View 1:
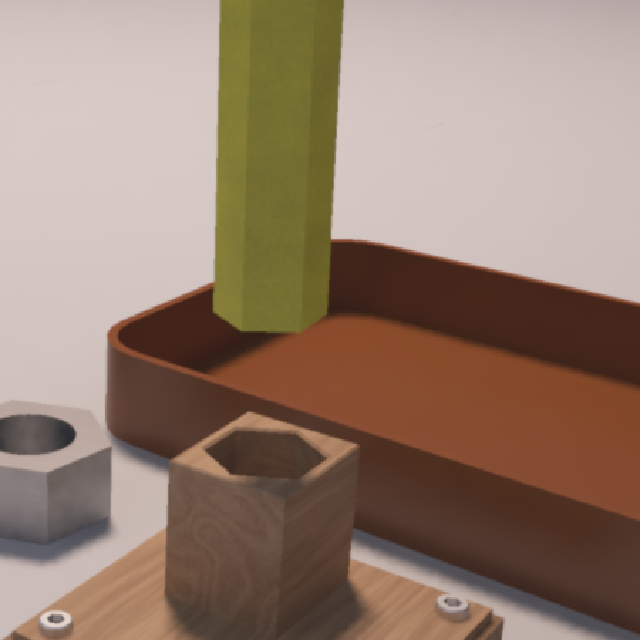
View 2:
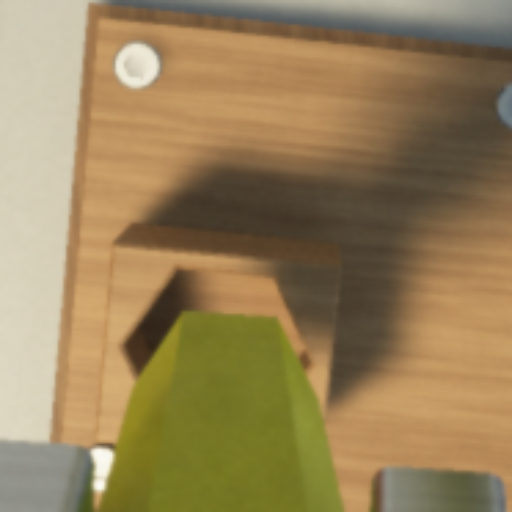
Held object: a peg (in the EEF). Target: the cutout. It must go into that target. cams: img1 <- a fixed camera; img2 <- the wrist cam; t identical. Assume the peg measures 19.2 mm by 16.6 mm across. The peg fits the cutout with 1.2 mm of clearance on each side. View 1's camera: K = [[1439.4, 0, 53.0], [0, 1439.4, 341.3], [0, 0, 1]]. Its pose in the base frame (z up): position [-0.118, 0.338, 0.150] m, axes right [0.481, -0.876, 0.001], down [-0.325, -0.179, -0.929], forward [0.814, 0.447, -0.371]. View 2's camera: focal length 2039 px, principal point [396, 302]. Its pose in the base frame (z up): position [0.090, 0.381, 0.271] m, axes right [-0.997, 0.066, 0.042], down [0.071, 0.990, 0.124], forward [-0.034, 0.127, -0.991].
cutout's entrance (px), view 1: [265, 451]
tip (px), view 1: [269, 312]
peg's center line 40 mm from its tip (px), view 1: [278, 80]
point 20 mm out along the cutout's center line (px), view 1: [272, 348]
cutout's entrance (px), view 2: [217, 354]
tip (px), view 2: [225, 393]
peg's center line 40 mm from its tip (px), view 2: [223, 476]
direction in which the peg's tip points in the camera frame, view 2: [-0.08, -0.13, 0.99]
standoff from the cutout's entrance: 27 mm
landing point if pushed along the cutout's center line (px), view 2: [235, 353]
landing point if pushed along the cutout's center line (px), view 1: [261, 456]
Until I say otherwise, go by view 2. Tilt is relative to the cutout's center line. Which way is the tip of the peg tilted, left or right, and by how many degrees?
Left, 2 degrees
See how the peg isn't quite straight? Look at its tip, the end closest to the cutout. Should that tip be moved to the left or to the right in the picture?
Right
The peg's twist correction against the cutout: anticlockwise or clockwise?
The twist correction is clockwise.
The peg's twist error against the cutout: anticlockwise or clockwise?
The twist error is anticlockwise.
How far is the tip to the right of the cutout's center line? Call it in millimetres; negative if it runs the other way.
+2
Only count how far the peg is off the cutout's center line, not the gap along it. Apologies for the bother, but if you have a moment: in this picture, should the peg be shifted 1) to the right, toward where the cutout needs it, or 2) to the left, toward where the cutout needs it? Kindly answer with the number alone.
2
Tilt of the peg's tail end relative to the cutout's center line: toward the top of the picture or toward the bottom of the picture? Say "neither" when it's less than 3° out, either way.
neither
